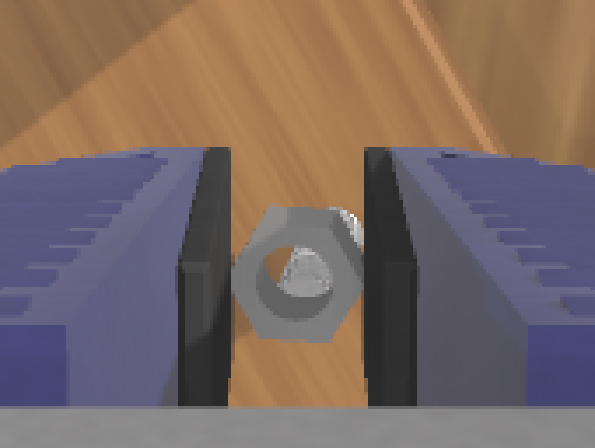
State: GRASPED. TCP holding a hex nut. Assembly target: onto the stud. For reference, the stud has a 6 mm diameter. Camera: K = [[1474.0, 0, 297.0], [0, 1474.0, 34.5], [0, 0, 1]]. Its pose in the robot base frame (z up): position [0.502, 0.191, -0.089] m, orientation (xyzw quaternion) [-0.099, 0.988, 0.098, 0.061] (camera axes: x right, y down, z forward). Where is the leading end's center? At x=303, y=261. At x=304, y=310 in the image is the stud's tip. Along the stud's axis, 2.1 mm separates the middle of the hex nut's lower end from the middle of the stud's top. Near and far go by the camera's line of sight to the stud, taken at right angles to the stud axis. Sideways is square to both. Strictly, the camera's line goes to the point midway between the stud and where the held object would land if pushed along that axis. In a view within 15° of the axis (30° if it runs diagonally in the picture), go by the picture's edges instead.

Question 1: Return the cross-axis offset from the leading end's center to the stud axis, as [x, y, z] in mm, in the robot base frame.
[-0.8, 4.9, 0.0]
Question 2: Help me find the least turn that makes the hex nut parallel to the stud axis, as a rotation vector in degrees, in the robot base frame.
[1, 0, 0]
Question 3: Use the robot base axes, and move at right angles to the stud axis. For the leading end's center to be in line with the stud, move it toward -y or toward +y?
+y
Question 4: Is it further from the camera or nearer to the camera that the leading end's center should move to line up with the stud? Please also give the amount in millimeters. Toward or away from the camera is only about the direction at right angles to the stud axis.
further, 4.8 mm
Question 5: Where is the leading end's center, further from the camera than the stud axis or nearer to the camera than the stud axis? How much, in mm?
nearer, 4.8 mm
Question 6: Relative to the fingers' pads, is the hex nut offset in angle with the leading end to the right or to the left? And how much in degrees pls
right, 9°
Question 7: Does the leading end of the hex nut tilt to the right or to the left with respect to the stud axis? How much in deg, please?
0°
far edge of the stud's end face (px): x=293, y=340
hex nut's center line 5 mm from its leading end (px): x=294, y=283
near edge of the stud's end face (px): x=316, y=280
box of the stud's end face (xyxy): [271, 277, 338, 342]
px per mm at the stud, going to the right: 11.9
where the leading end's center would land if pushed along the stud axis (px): x=306, y=253
